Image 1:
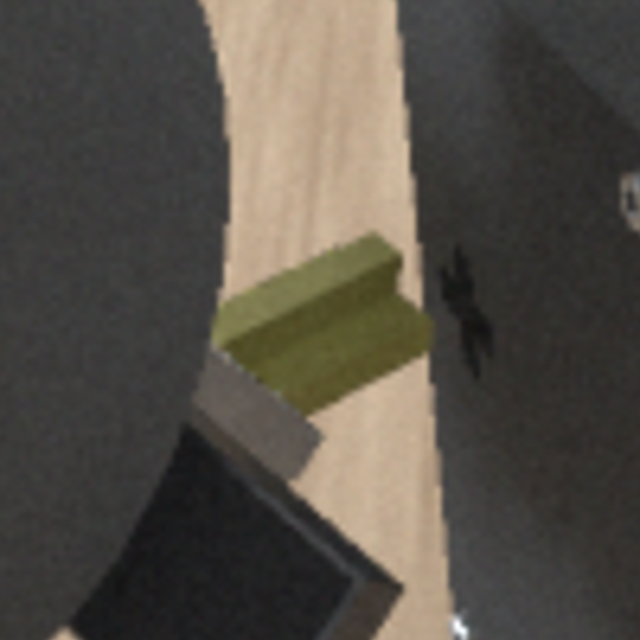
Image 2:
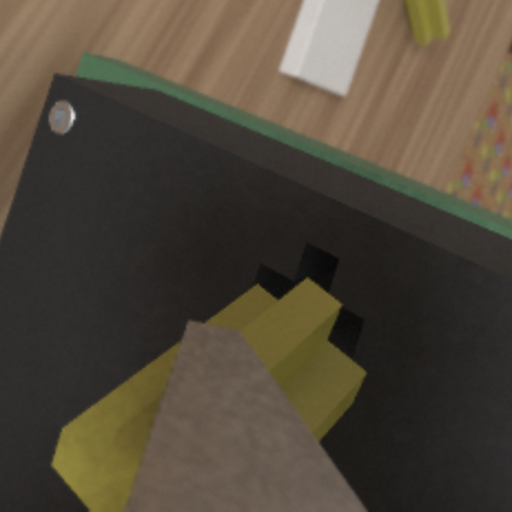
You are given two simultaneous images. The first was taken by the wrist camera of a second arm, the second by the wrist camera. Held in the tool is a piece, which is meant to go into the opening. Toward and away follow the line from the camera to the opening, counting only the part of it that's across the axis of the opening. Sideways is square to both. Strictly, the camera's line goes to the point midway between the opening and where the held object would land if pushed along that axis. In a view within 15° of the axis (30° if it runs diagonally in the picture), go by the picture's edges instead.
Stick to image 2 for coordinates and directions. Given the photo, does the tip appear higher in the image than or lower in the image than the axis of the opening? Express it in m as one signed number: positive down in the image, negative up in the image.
+0.0031
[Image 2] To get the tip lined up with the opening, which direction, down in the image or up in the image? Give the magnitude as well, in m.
0.0031 m up
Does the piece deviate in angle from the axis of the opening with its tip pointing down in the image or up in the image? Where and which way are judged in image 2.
up
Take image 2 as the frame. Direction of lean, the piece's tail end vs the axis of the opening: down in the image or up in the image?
down
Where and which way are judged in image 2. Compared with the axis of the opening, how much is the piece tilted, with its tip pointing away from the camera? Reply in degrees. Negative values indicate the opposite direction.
-13
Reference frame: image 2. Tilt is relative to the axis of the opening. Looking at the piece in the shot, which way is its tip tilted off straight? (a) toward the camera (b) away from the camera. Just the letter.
a
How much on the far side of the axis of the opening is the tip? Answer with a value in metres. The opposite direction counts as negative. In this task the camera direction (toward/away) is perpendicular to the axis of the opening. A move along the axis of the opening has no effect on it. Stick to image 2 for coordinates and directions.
-0.0031
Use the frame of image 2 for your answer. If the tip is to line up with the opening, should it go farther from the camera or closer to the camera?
farther
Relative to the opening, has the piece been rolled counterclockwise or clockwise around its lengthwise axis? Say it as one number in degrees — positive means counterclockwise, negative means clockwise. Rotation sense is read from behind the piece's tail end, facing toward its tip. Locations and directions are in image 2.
-12
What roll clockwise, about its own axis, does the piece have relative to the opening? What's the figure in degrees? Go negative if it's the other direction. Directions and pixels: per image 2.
+12
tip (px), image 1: (384, 298)
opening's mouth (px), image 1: (466, 312)
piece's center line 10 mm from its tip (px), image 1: (304, 338)
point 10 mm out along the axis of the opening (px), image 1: (373, 339)
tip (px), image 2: (303, 341)
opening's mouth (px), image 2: (304, 308)
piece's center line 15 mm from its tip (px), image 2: (218, 419)
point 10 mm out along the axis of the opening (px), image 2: (263, 320)
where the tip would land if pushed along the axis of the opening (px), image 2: (336, 329)
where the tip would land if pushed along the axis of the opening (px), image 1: (464, 276)
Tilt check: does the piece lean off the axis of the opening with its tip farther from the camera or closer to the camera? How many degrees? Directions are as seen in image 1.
17° farther
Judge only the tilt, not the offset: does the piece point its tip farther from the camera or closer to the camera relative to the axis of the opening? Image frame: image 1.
farther
